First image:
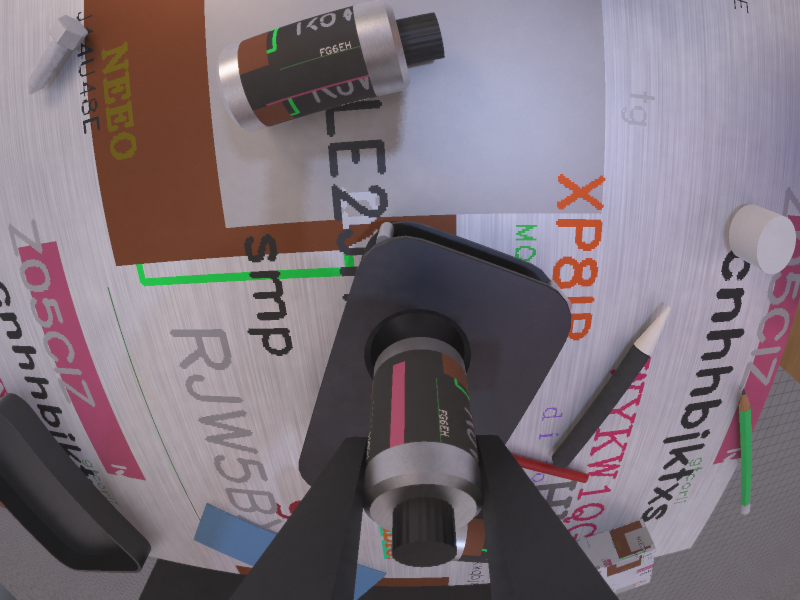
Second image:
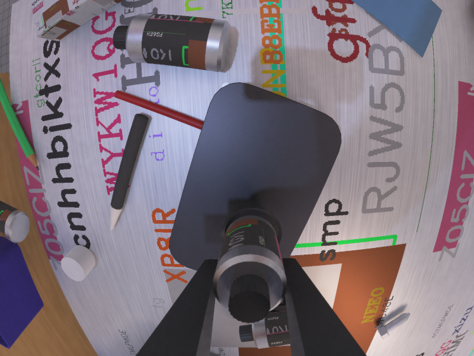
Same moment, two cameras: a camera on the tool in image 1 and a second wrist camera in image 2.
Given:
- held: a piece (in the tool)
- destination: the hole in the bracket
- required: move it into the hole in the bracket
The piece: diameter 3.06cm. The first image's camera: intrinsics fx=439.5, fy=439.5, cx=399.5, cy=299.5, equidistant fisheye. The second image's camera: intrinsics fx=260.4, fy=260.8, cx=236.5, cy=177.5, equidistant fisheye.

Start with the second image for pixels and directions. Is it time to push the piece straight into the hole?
Not yet. Swing the piece's tail end 8° further from the camera, pivoting on its leading end. Then slide it straight in.
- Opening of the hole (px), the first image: (417, 357)
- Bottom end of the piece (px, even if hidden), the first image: (419, 369)
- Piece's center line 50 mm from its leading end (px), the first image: (423, 494)
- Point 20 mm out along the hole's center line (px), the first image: (417, 390)
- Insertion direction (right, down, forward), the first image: [0.03, -0.40, 0.92]
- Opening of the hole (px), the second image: (251, 235)
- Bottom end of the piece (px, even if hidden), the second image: (250, 238)
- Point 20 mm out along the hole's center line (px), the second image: (252, 253)
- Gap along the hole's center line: 6.1 mm
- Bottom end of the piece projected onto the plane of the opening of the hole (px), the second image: (250, 233)
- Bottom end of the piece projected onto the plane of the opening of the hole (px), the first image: (419, 360)
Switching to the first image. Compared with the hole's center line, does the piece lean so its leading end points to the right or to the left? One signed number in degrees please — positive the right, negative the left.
-1
